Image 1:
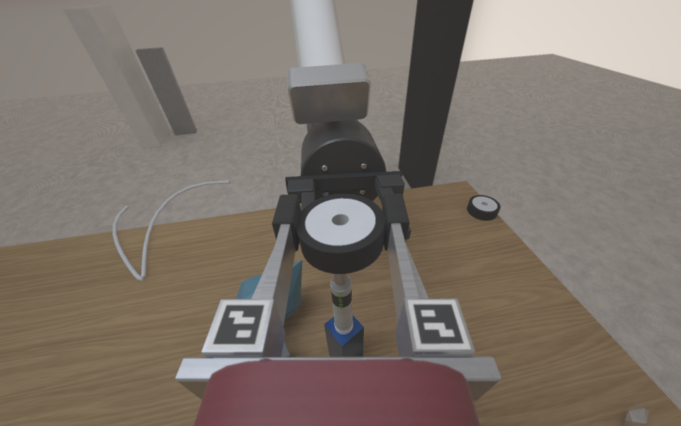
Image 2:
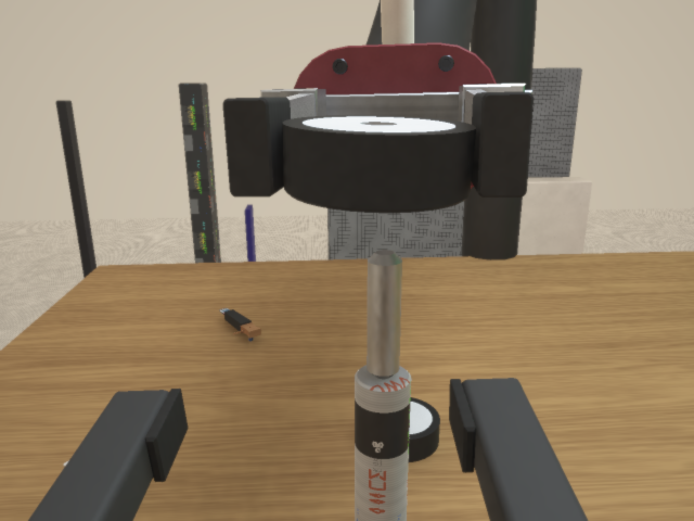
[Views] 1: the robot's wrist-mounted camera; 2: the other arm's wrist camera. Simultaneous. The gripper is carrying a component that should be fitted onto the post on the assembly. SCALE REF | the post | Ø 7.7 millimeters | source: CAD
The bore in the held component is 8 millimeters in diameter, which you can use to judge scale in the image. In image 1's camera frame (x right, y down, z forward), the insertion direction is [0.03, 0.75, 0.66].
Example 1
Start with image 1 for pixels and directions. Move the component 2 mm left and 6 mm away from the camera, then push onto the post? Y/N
Yes. It's already straight, so go ahead.
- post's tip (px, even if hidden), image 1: (338, 249)
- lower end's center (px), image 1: (342, 241)
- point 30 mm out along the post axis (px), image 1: (335, 207)
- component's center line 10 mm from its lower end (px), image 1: (340, 226)
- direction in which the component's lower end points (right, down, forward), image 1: [0.06, 0.77, 0.64]
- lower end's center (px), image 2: (376, 190)
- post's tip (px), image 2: (385, 252)
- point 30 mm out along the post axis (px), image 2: (387, 110)
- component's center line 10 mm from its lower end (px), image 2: (377, 145)
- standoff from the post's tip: 13 mm
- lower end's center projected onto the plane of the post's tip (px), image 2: (375, 244)
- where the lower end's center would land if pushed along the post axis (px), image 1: (343, 257)
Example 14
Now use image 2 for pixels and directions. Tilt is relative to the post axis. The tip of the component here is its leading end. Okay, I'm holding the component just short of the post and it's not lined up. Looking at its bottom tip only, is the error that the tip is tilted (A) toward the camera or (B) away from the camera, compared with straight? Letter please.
B
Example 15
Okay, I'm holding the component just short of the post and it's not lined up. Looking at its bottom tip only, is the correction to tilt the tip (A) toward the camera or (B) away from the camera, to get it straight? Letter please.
A
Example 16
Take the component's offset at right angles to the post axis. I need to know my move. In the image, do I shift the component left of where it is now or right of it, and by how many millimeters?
Right of it, 2 mm
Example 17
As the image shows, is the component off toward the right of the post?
No
